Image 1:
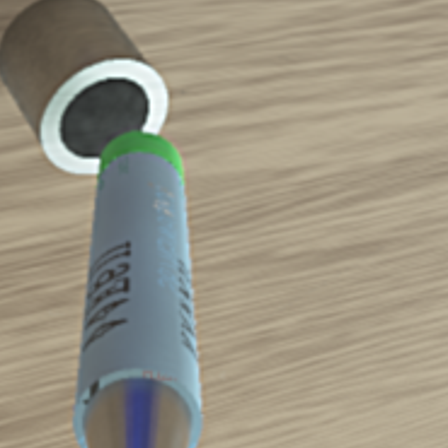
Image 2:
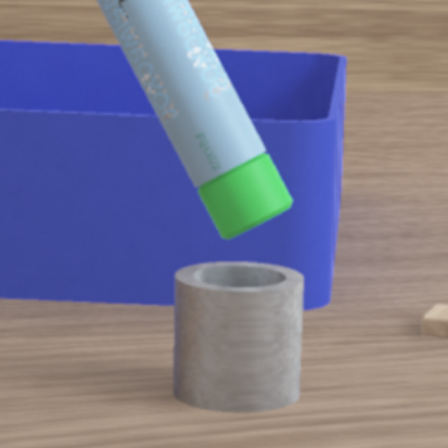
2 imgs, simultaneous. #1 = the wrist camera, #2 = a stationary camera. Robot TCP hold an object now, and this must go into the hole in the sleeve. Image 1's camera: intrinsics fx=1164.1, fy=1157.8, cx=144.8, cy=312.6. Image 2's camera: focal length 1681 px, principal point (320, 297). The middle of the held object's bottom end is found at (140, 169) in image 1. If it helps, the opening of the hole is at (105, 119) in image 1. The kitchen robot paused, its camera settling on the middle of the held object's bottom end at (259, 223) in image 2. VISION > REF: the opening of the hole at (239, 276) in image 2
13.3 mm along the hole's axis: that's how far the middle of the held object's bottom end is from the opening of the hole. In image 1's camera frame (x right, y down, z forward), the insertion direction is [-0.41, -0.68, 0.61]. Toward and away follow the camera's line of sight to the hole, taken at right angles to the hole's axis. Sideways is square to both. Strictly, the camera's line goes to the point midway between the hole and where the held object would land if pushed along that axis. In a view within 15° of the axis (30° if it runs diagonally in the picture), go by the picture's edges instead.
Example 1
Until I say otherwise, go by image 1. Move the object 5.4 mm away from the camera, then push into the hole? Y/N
No. That move goes the wrong way. Swing the object's rear end 12° right and 29° away from the camera, pivoting on its leading end. Shift the object 5.4 mm toward the camera. Then slide it straight in.
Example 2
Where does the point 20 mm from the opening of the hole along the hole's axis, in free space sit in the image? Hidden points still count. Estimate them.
(142, 174)
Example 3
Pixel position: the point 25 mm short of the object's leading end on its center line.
(139, 215)
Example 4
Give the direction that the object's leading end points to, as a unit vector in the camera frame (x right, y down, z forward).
[0.00, -0.47, 0.88]
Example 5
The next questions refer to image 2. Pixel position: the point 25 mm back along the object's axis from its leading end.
(207, 125)
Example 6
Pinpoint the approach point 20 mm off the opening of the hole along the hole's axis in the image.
(241, 191)
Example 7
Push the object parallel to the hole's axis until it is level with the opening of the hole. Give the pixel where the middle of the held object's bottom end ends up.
(257, 280)
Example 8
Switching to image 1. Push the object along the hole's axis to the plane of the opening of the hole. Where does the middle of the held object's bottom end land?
(115, 133)
